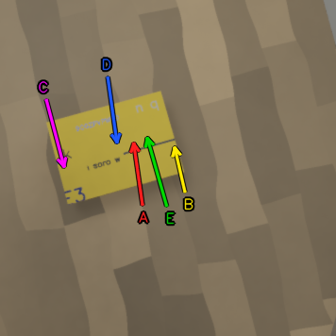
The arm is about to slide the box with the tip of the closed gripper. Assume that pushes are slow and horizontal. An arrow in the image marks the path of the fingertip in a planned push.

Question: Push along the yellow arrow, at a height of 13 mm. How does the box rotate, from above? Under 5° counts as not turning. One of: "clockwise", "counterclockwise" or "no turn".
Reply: counterclockwise
